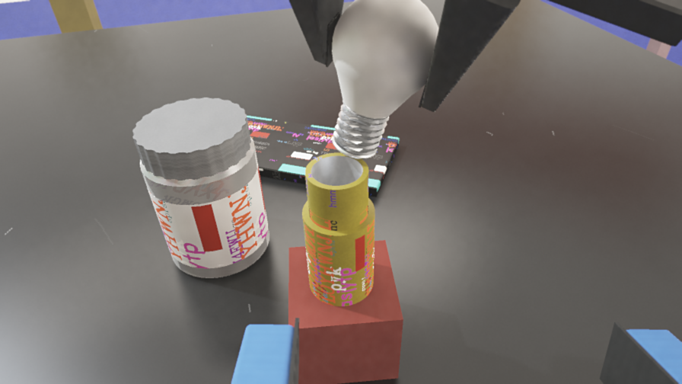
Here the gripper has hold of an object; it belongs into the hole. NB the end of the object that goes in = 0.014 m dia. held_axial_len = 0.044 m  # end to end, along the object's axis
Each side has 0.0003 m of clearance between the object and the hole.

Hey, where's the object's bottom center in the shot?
(354, 146)

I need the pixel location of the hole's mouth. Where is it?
(336, 170)

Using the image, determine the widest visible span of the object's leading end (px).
45 px

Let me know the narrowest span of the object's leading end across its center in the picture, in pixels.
23 px

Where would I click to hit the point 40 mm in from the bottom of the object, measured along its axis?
(397, 12)

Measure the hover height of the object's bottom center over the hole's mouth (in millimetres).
1.9 mm

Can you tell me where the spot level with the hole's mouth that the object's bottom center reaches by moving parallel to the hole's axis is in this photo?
(354, 151)

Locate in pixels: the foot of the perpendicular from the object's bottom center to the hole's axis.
(336, 164)

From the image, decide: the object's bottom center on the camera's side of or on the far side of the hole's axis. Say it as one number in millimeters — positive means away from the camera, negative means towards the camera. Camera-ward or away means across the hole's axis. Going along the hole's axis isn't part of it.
9.3

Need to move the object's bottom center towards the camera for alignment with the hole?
yes

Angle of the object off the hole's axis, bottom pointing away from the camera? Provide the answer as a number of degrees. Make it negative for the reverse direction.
0

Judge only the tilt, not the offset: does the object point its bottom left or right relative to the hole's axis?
left

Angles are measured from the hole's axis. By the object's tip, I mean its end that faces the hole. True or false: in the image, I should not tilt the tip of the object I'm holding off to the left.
True
